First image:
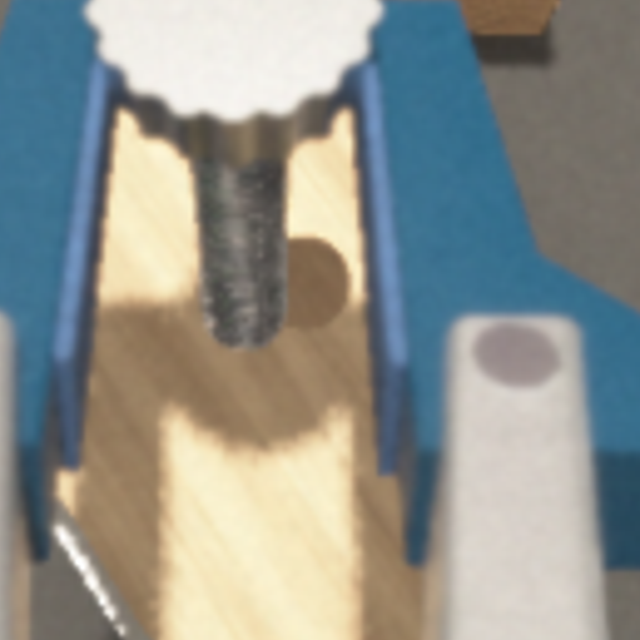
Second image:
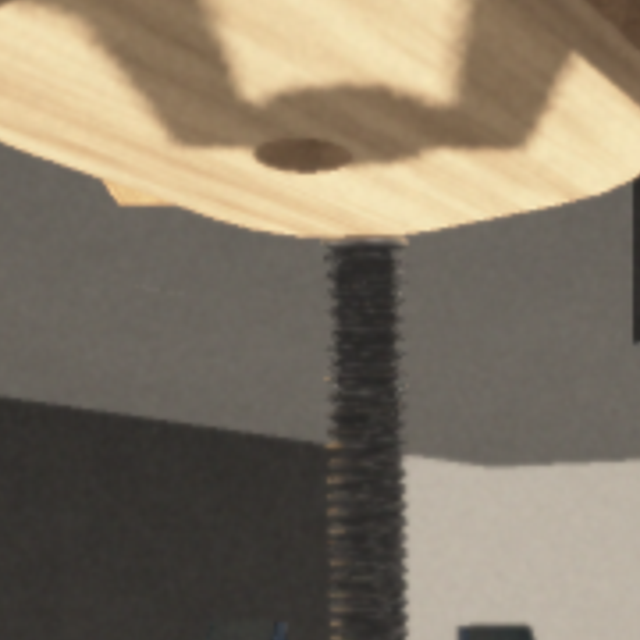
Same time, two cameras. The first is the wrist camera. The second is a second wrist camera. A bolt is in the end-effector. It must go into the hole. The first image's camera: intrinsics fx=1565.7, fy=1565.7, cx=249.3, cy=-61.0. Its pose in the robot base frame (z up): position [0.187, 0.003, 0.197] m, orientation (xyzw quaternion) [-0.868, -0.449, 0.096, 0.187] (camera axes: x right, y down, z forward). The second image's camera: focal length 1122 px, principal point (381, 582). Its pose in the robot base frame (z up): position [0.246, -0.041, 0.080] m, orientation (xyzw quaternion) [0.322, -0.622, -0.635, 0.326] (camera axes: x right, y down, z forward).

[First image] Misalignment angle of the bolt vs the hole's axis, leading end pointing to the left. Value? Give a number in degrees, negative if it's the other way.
-0.6
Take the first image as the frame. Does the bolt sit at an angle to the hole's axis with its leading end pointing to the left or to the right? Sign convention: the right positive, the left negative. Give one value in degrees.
+0.6
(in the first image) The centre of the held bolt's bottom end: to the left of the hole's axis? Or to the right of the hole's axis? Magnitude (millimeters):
left, 5.9 mm
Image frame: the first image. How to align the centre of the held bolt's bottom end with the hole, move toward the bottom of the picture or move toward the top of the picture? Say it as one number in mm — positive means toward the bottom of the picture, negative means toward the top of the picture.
-4.9
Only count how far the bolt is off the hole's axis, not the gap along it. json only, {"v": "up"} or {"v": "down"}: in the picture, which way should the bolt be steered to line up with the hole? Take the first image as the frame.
{"v": "up"}
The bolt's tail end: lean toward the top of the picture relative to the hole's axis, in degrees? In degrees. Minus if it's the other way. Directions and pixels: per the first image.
+11.7
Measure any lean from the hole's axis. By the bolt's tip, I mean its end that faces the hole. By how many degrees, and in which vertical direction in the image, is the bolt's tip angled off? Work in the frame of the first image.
11.7° down
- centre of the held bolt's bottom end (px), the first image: (244, 313)
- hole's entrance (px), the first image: (304, 281)
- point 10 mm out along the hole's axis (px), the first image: (308, 258)
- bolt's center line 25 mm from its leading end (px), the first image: (240, 189)
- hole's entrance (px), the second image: (303, 156)
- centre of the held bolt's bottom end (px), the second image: (364, 238)
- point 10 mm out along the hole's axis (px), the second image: (302, 262)
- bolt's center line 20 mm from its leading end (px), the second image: (366, 458)
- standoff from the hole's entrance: 9.1 mm
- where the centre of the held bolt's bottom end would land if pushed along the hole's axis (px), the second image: (364, 137)
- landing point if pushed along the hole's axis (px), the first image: (244, 331)
